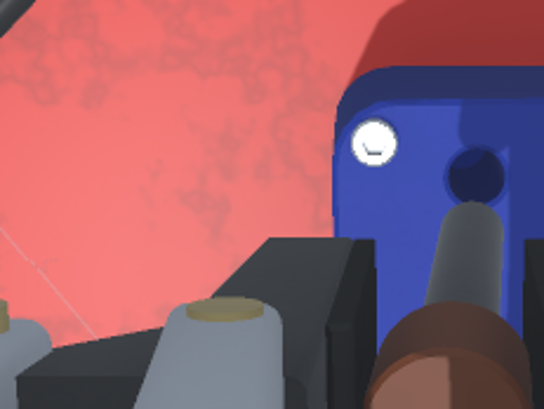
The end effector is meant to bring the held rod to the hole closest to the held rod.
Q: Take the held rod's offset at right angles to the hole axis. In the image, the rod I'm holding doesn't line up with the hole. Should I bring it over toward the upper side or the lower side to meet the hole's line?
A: upper
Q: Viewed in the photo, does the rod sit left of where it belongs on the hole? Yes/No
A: Yes
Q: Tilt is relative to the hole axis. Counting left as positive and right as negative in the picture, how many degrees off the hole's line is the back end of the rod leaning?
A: 6°
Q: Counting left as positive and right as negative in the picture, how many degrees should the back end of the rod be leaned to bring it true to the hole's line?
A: -6°
